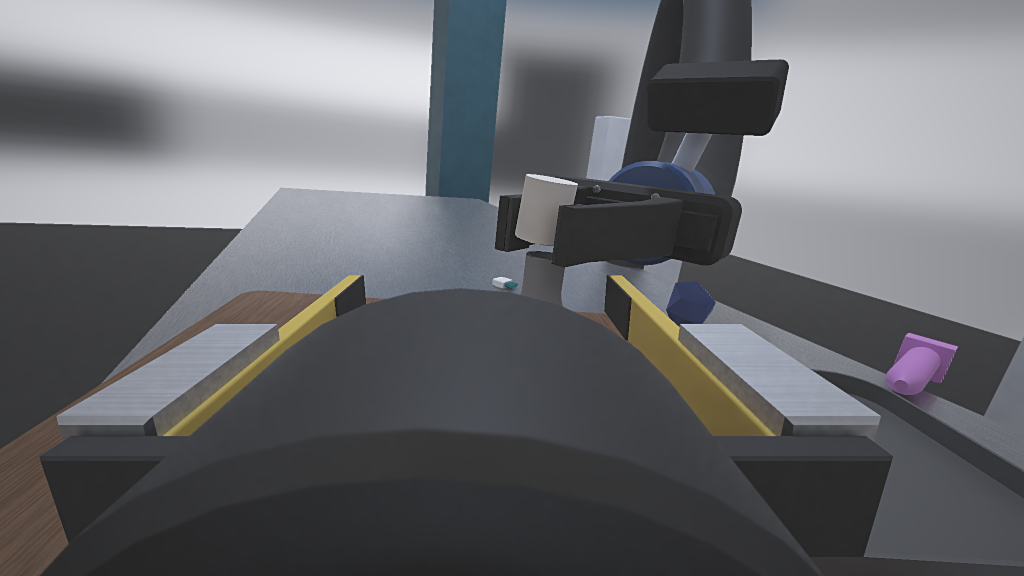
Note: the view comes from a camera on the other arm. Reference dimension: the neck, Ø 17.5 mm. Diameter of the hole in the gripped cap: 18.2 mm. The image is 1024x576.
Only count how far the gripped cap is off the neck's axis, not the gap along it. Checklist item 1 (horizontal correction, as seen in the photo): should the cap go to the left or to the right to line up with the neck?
Right
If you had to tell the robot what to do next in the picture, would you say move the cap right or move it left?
I'd say move it right.
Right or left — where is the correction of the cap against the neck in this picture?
Right
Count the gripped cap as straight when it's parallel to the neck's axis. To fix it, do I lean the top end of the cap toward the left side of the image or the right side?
Left side
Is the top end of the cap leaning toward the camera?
Yes
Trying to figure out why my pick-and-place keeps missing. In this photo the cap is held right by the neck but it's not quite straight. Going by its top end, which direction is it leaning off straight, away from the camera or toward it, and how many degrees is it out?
Toward the camera, 2°
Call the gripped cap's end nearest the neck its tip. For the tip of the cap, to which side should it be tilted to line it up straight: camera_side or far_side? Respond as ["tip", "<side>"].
["tip", "camera_side"]
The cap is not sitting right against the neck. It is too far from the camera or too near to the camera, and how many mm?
Too near to the camera, by 6 mm.
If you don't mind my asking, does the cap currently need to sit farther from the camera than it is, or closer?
farther
